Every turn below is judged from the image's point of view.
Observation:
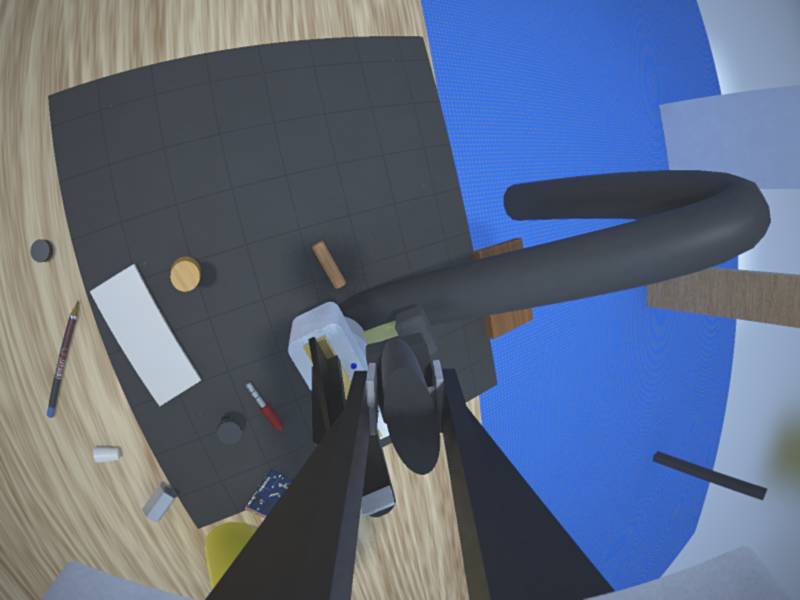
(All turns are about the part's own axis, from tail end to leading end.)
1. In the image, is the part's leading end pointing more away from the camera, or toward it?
away
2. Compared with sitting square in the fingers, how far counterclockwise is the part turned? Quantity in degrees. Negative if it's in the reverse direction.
+10
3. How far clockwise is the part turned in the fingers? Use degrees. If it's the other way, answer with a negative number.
-10
